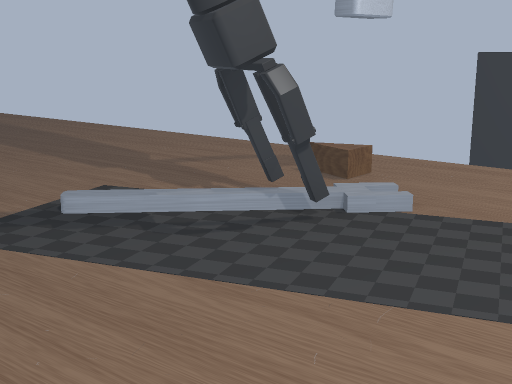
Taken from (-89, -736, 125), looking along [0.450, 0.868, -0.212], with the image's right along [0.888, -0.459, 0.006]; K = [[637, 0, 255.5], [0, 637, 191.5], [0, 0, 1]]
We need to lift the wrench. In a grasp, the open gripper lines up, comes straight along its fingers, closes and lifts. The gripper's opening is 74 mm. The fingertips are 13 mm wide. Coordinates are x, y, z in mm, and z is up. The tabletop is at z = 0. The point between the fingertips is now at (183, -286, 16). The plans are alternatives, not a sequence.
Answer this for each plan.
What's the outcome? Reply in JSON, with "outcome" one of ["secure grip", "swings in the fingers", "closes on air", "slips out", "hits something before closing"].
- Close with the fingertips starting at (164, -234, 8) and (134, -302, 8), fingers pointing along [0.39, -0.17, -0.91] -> {"outcome": "secure grip"}
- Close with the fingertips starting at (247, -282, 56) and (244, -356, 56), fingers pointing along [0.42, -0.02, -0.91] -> {"outcome": "closes on air"}
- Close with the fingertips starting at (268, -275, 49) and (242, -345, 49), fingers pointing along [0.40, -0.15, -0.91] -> {"outcome": "closes on air"}
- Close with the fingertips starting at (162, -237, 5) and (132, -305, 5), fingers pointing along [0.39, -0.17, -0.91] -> {"outcome": "secure grip"}
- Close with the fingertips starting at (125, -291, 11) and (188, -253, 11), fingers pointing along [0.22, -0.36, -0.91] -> {"outcome": "slips out"}
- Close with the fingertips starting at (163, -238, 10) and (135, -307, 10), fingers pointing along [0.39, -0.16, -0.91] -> {"outcome": "secure grip"}
